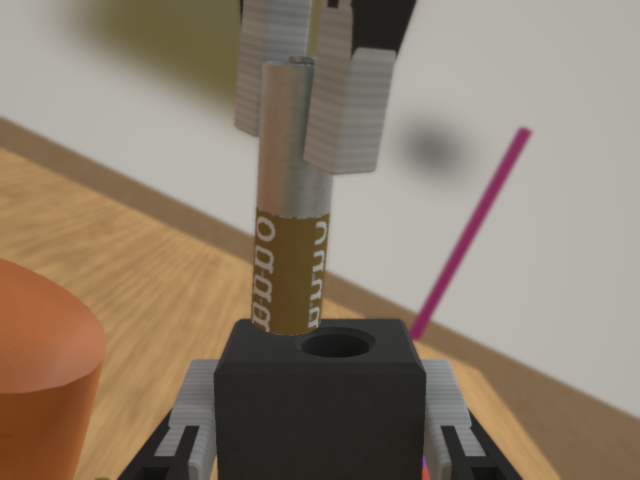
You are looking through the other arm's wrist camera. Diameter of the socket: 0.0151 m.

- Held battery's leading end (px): x=285, y=320
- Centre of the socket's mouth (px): x=335, y=341
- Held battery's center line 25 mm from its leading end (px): x=293, y=201
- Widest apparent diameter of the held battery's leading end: 70 px
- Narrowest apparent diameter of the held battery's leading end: 32 px
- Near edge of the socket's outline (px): x=336, y=355
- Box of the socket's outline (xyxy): [300, 328, 370, 354]
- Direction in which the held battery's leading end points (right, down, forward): [-0.08, 0.95, 0.31]
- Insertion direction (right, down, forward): [0.00, 0.98, 0.21]
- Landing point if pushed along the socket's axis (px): x=286, y=353
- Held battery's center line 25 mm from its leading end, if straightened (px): x=284, y=197

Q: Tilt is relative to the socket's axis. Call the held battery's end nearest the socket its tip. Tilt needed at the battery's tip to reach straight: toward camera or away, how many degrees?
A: Toward, 7°

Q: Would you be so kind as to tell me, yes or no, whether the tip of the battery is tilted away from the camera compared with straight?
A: Yes

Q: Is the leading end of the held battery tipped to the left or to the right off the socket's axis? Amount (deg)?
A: 4 degrees left

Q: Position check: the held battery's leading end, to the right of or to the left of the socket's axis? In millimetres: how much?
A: 10.4 mm left

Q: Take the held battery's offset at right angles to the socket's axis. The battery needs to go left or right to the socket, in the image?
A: Right

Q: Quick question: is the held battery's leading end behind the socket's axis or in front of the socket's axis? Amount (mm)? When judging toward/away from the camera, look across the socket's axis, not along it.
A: 6.4 mm in front

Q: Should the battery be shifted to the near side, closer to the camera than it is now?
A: No
